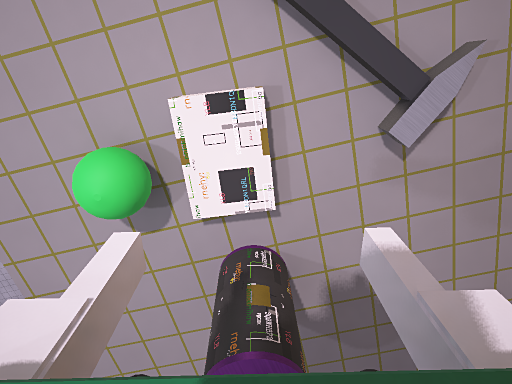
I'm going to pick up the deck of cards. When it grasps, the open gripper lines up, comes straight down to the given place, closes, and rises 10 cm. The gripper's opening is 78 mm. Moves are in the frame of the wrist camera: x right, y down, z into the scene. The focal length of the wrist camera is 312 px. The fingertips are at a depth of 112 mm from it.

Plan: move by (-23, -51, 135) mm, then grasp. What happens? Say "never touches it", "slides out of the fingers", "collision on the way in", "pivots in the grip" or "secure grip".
secure grip

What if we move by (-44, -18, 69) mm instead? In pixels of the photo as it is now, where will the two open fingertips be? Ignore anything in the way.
(109, 196) and (245, 193)

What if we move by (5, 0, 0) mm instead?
(158, 250) and (376, 246)

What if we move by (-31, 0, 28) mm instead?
(96, 238) and (271, 235)

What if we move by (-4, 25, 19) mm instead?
(149, 300) and (336, 296)

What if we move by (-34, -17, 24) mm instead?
(85, 200) and (265, 197)

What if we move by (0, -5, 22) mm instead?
(162, 228) and (344, 224)

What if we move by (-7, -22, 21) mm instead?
(144, 188) and (327, 185)
